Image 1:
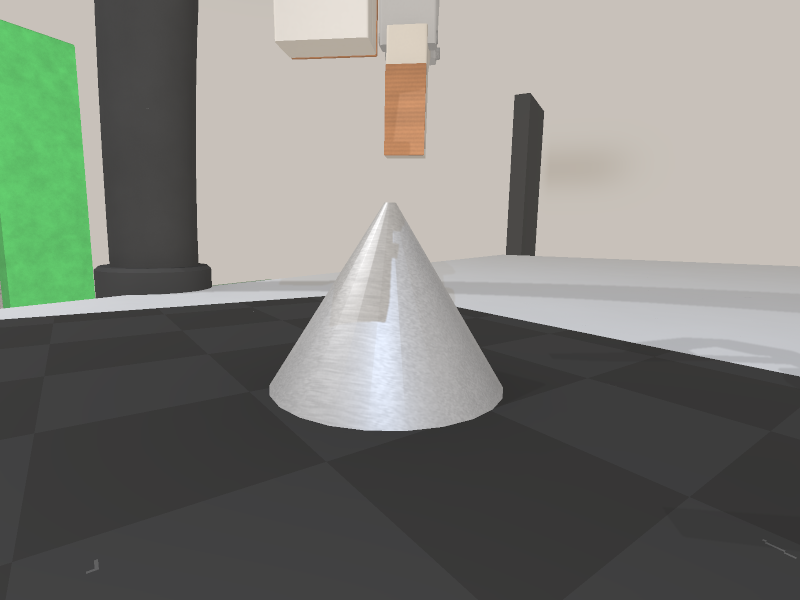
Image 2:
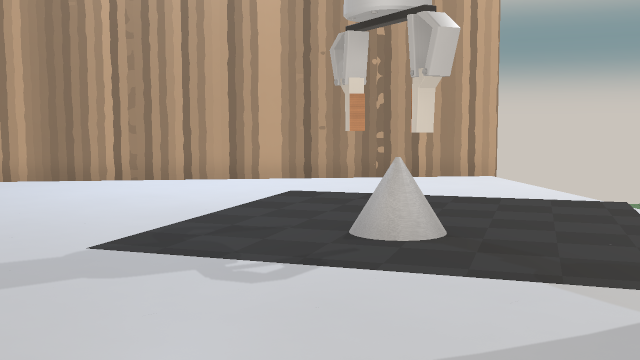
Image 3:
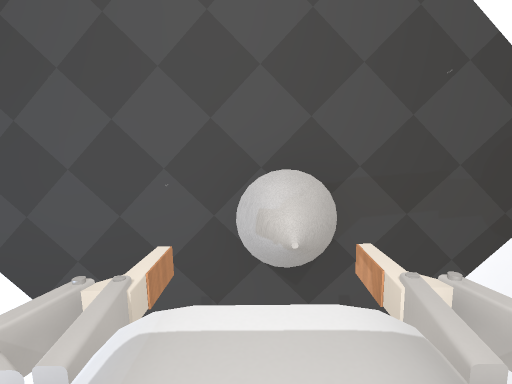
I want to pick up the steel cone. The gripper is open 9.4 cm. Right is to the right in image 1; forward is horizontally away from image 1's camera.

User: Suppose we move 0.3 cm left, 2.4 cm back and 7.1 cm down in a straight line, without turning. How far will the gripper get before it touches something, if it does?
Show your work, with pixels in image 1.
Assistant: Path of the gripper's tip: (381, 124) to (362, 399)
Height above the table: 8.1 cm to 1.0 cm
After 4.4 cm, a finger hits the steel cone at (394, 265).
Answer: About 4.4 cm
